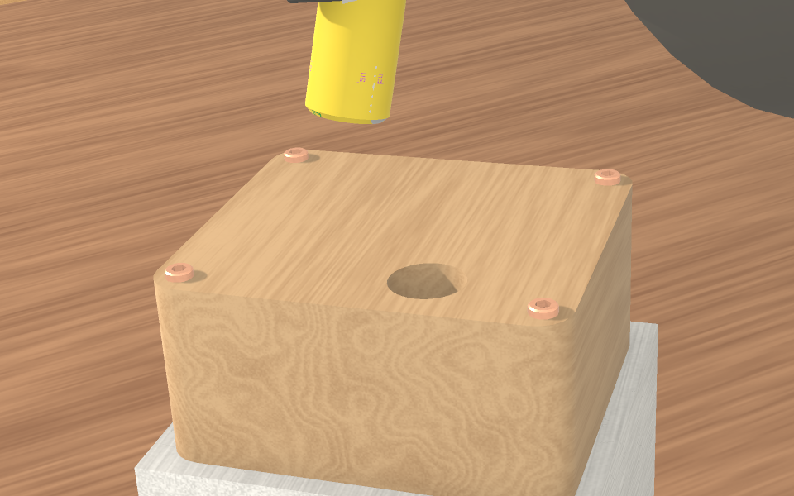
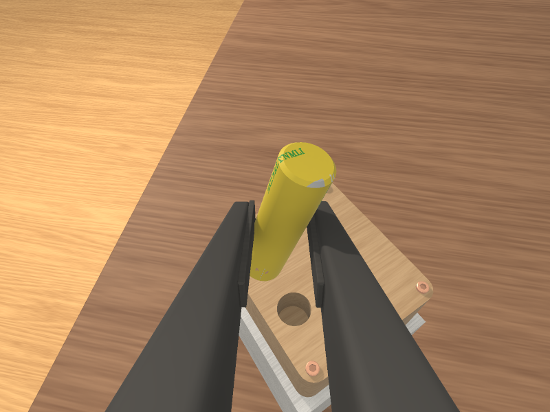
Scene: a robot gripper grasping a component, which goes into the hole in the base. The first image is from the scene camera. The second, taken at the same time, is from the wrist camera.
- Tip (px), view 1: (346, 115)
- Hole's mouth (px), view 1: (427, 280)
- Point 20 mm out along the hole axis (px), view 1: (422, 182)
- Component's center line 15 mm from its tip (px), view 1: (358, 30)
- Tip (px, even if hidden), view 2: (261, 263)
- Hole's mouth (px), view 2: (294, 308)
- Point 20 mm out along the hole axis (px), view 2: (295, 290)
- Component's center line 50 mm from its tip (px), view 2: (302, 174)
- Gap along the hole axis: 35.1 mm
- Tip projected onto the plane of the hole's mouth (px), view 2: (265, 299)
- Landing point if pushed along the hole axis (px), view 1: (359, 294)

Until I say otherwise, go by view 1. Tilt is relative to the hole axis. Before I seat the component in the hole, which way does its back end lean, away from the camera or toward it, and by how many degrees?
Away from the camera, by 9 degrees.

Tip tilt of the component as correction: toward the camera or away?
As correction, the tip should be tilted 9° away from the camera.

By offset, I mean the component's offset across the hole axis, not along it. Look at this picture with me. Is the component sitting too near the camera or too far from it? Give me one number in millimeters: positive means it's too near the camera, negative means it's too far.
+4.2 mm

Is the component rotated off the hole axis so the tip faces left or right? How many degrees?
Left, 11°

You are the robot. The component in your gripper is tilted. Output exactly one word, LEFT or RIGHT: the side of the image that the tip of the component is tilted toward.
LEFT

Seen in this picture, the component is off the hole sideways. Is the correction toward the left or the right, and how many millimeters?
Toward the right, 12.7 mm

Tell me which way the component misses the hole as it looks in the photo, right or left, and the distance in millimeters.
Left, 12.7 millimeters
